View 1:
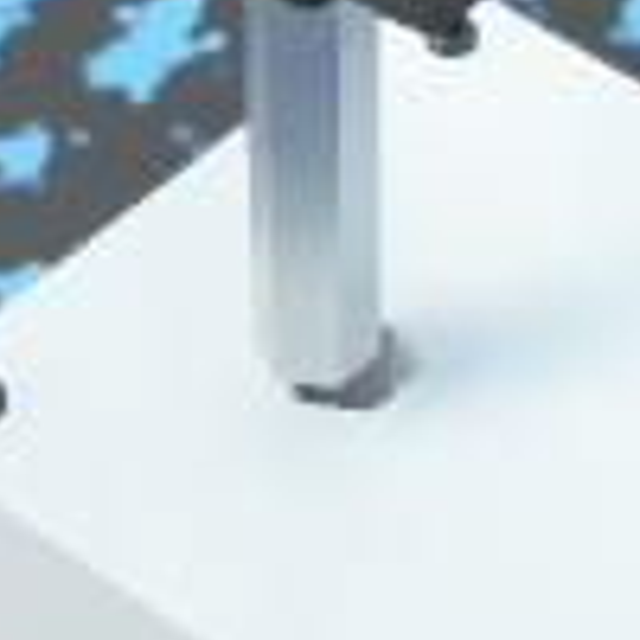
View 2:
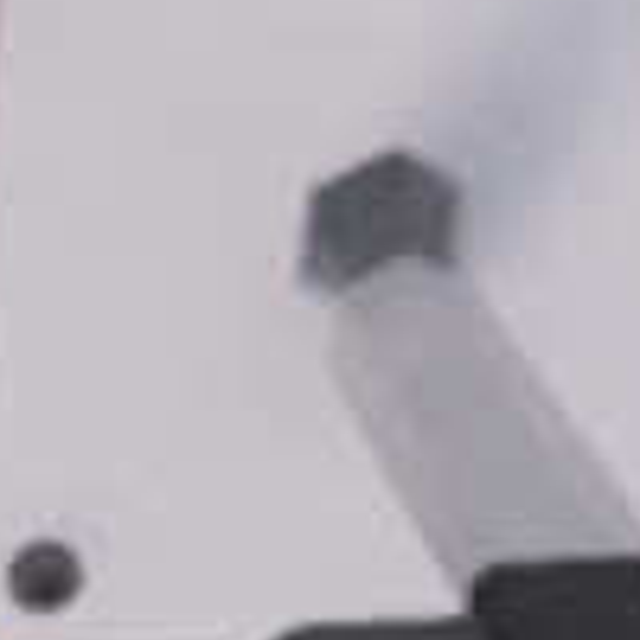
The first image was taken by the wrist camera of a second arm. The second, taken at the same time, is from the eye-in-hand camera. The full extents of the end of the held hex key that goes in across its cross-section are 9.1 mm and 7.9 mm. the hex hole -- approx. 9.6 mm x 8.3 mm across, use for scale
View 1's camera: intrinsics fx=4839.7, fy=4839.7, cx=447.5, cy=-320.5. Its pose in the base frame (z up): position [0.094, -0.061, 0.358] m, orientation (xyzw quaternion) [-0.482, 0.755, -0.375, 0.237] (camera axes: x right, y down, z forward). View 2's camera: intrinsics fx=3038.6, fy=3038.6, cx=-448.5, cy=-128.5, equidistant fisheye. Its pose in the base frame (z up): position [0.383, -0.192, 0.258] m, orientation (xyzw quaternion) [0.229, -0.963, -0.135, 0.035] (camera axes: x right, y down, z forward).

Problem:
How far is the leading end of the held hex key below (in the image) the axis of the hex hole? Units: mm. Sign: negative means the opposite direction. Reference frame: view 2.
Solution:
+3.6
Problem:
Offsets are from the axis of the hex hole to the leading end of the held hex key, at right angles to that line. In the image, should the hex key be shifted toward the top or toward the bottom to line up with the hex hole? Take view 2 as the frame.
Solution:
Toward the top
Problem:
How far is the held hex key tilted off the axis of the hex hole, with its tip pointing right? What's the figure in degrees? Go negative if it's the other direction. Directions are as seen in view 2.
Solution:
0
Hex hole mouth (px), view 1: (347, 357)
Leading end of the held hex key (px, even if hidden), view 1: (316, 349)
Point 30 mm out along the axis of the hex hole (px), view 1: (343, 36)
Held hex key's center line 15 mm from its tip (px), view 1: (315, 191)
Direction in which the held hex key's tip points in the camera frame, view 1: [-0.01, 0.79, 0.61]
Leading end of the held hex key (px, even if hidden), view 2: (399, 327)
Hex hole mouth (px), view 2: (384, 236)
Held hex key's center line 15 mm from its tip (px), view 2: (482, 456)
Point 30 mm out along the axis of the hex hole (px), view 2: (556, 498)
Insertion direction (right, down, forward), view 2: [-0.01, -0.28, 0.96]
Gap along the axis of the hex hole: 3.7 mm
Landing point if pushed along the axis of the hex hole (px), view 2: (381, 298)
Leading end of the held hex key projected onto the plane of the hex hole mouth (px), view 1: (317, 387)
